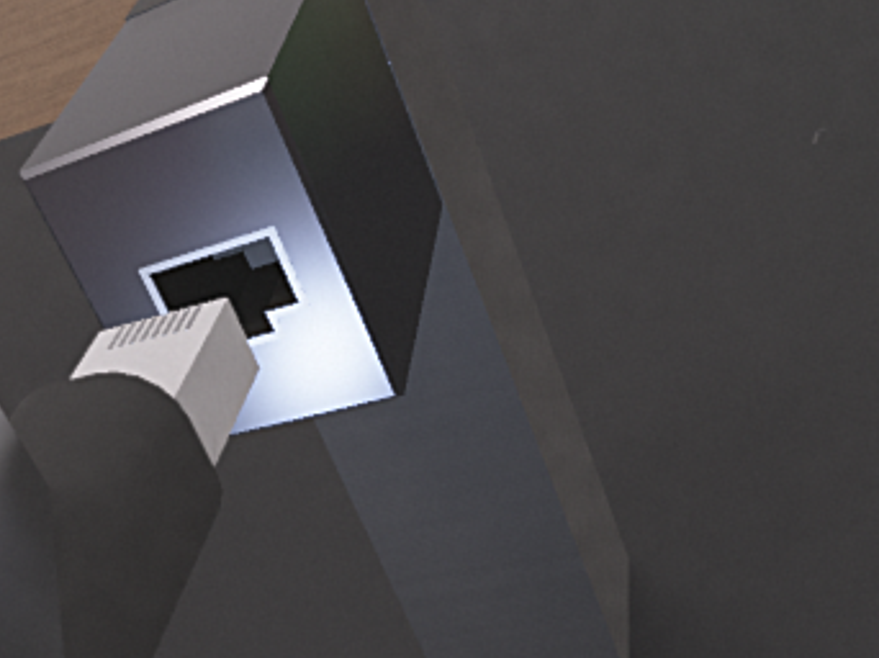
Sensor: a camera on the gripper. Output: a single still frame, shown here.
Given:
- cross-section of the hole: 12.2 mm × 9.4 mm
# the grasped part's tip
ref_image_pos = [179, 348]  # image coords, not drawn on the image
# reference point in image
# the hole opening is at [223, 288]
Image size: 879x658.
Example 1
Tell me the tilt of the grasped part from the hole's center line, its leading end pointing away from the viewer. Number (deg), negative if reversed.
-1

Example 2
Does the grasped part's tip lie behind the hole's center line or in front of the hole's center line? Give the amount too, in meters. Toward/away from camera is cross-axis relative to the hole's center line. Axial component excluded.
In front, 0.005 m

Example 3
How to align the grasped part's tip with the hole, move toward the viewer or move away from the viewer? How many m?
Away, 0.005 m
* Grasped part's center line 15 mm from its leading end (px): [118, 458]
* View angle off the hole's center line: 33°
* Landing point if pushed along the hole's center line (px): [227, 237]
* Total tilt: 4°
